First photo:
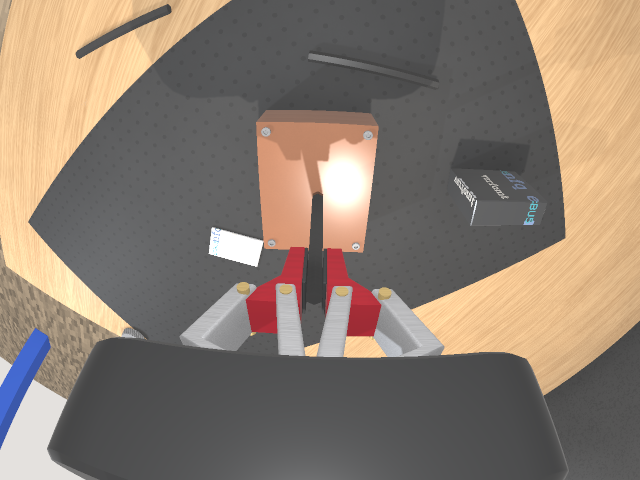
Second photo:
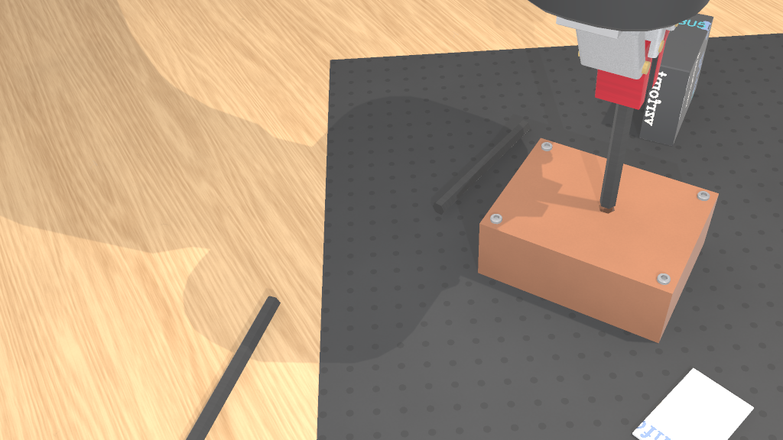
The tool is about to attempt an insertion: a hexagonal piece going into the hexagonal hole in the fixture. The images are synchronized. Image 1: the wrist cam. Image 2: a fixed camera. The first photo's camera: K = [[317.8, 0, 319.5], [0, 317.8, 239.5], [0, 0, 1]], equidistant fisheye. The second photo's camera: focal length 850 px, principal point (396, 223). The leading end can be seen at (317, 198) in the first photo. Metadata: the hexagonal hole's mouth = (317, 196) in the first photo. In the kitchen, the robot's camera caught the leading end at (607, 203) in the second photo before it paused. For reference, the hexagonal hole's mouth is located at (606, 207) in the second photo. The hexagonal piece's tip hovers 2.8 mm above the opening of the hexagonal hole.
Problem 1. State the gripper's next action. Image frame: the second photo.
It's lined up and straight, so slide it straight in.
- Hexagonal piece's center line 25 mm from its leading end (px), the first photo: (316, 221)
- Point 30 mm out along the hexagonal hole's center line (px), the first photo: (316, 223)
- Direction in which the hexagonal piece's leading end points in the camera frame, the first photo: [0.01, -0.58, 0.82]
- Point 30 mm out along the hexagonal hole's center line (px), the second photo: (615, 156)
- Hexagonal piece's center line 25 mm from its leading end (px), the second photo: (615, 160)
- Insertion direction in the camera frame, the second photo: [0.05, 0.71, 0.71]
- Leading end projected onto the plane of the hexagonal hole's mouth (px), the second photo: (606, 207)
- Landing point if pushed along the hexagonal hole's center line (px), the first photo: (317, 196)
